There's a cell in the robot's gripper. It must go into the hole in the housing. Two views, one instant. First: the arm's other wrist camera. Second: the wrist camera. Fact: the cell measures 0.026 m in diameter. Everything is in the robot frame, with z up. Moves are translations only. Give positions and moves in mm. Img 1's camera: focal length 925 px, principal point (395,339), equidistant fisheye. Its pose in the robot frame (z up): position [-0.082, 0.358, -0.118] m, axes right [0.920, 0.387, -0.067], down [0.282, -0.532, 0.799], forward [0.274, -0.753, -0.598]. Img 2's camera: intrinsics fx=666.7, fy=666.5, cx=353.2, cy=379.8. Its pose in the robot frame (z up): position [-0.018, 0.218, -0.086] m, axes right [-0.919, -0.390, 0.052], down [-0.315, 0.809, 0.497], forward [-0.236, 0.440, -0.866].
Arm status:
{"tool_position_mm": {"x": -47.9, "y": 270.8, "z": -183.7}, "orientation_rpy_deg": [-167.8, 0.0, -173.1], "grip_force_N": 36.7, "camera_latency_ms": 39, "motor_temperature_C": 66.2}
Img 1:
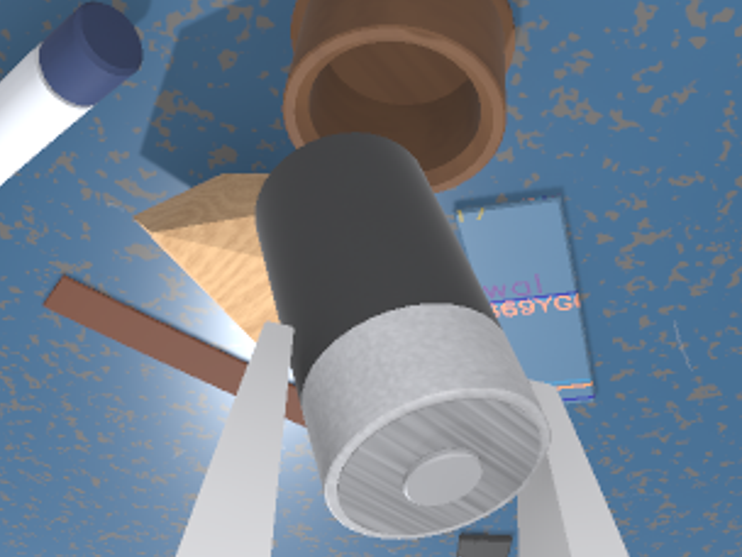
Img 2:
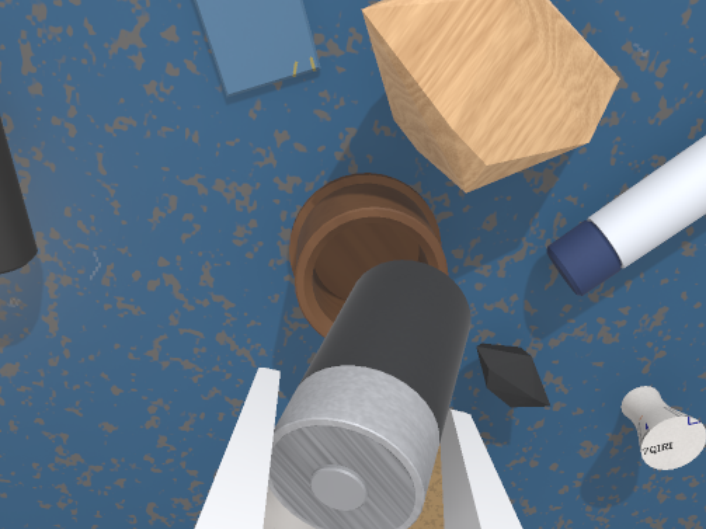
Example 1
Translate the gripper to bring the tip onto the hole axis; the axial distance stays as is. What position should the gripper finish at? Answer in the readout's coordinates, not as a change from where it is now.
{"x": -42.4, "y": 273.9, "z": -183.7}
